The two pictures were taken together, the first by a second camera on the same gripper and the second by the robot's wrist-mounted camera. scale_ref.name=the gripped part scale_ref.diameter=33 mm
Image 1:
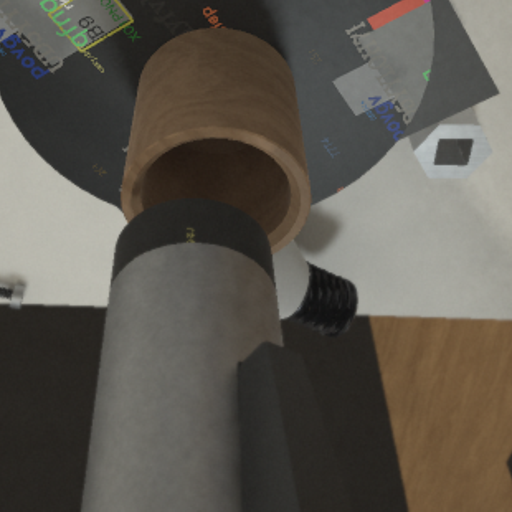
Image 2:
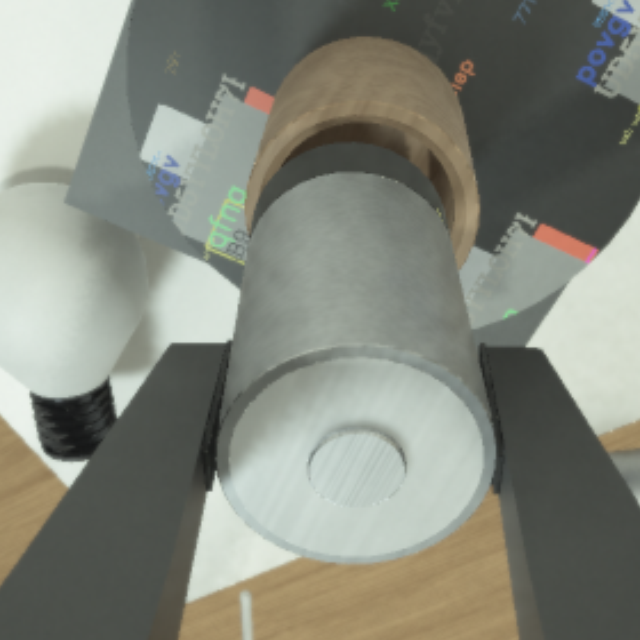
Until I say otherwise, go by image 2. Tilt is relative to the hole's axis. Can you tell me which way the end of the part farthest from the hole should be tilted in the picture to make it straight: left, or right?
Left
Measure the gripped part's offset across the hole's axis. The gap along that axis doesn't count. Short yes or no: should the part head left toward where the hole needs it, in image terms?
No
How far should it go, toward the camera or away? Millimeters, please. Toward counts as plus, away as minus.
-4 mm
